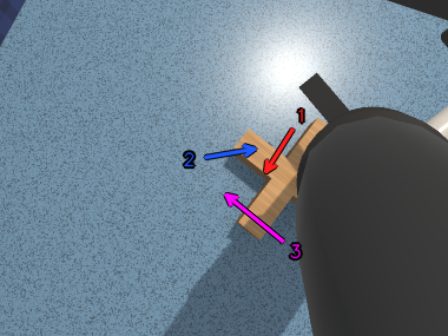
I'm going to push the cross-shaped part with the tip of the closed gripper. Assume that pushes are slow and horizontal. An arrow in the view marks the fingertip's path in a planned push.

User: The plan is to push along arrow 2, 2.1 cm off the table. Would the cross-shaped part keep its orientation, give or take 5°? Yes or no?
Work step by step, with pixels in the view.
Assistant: The push goes from (205, 157) to (254, 148).
In the view, it goes mostly right.
The center of mass is at (286, 177).
The push's line passes above the center of mass.
Pushing right, above the center of mass, turns it clockwise.
Answer: No
